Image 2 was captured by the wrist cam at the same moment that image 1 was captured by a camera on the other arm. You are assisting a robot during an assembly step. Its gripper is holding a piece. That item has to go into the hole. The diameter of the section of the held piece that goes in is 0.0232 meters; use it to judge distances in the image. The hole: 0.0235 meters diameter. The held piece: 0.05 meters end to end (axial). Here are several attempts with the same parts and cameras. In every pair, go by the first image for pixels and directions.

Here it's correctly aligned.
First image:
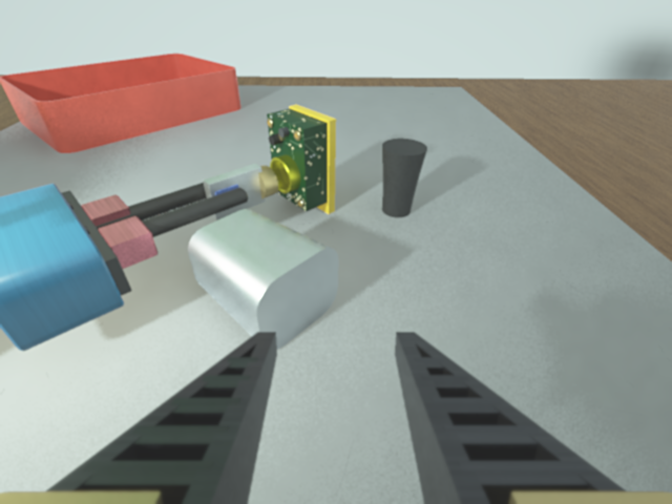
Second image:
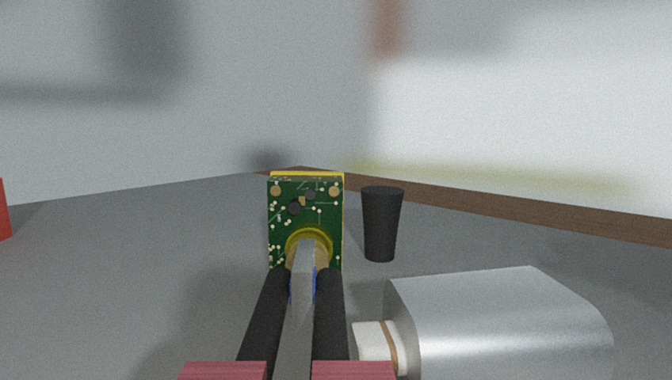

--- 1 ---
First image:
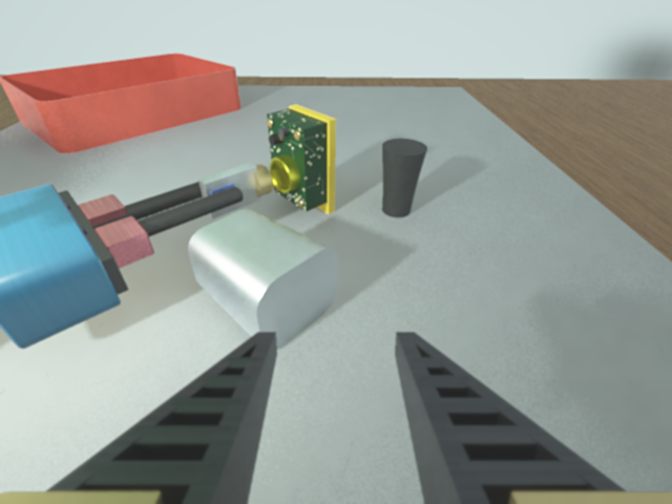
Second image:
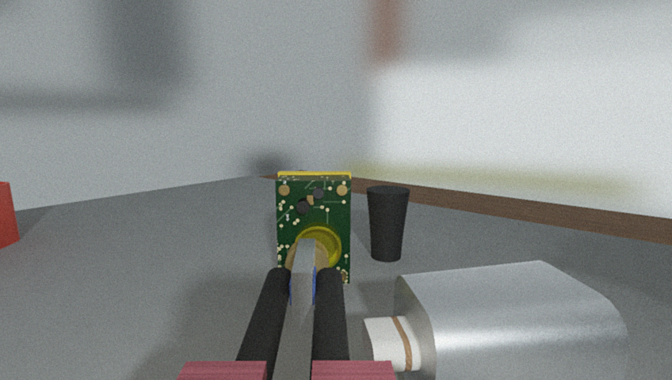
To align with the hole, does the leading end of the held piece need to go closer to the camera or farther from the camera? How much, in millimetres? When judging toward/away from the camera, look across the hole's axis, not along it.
5 mm closer
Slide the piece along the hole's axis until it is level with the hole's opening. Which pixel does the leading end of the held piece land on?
(275, 174)
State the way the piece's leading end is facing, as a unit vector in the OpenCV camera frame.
[0.74, -0.41, 0.53]
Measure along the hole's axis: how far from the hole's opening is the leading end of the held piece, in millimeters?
10 mm

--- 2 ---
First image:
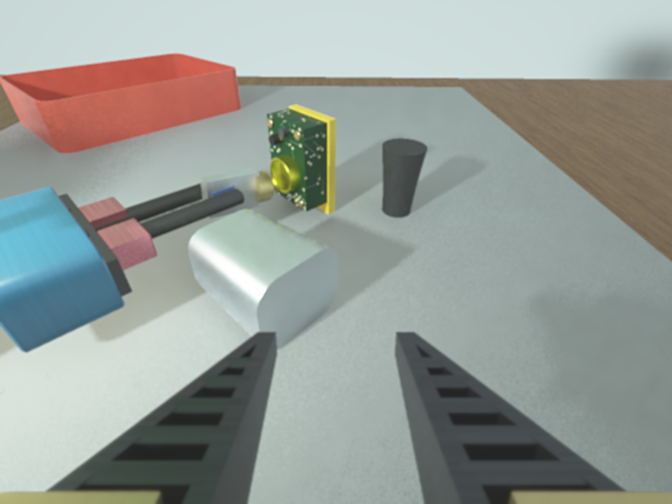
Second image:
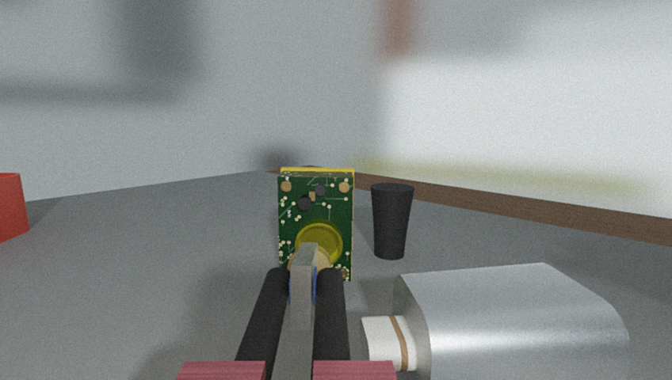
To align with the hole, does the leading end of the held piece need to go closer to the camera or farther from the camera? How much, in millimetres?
6 mm closer
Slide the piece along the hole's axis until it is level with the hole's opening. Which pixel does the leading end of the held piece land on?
(277, 181)
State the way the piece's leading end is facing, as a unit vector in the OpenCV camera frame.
[0.74, -0.30, 0.60]
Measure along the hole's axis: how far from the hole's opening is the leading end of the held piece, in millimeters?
11 mm
